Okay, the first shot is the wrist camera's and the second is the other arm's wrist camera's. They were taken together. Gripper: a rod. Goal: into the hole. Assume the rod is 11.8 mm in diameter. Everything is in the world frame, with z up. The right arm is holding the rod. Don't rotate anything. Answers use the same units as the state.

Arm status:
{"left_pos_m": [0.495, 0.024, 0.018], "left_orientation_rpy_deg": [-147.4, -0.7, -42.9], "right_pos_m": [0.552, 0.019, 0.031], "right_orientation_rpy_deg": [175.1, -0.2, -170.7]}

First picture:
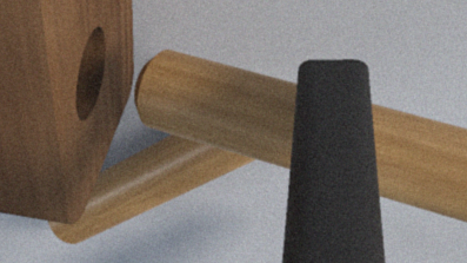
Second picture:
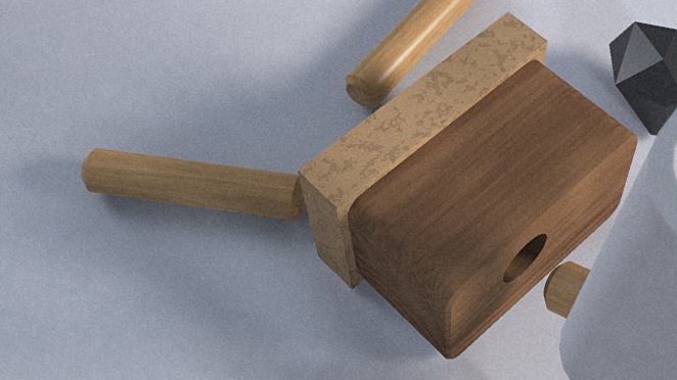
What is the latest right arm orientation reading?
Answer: [175.1, -0.2, -170.7]
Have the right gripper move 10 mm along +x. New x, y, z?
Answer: [0.562, 0.019, 0.031]
